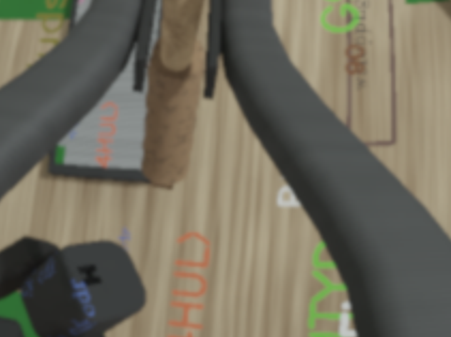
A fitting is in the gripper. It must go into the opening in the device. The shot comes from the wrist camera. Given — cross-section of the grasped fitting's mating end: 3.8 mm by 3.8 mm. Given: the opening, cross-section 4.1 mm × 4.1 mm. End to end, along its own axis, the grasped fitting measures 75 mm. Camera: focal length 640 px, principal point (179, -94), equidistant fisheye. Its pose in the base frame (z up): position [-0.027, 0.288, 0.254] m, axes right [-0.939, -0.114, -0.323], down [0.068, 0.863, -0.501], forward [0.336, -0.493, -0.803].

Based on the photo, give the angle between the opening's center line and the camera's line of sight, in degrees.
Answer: 38 degrees

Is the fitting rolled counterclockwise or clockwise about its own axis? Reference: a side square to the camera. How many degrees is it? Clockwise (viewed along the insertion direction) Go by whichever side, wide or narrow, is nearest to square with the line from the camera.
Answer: Hard to tell from this view: somewhere between 12 degrees clockwise and 22 degrees counterclockwise. I'd look again from closer, or from another side.

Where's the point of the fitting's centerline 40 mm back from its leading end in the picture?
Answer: (181, 14)

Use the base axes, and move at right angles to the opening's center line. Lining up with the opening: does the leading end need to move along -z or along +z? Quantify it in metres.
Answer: +z, 0.0062 m

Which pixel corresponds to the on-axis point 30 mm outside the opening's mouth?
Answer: (178, 203)

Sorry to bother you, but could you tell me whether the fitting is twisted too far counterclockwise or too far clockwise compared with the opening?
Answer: Clockwise

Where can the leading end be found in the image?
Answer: (164, 180)

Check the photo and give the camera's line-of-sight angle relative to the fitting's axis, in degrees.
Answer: 35 degrees

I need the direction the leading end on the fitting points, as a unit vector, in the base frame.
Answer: [0.30, 0.50, -0.81]

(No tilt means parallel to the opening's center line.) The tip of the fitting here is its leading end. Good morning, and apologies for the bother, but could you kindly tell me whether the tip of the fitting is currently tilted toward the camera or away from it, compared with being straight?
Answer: Away

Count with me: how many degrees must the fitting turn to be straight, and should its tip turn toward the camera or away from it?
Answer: 21 degrees, toward the camera.

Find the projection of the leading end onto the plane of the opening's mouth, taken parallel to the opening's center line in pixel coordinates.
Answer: (101, 235)

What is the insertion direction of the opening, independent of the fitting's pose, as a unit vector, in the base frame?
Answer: [0.70, 0.51, -0.49]

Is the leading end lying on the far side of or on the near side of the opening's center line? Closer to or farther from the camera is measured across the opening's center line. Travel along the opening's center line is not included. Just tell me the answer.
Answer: Far side

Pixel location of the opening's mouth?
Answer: (89, 275)

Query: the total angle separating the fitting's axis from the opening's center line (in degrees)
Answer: 30 degrees
